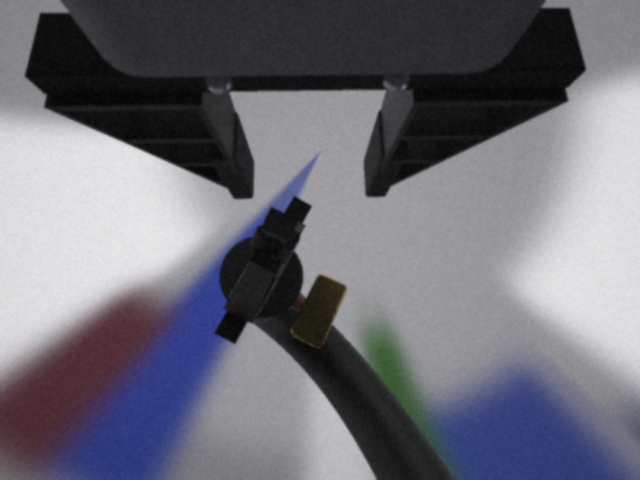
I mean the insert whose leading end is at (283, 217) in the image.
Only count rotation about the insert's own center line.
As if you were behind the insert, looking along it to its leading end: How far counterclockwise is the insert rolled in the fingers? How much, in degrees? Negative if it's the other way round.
-5

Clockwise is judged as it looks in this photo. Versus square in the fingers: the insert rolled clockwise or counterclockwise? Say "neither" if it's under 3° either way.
counterclockwise
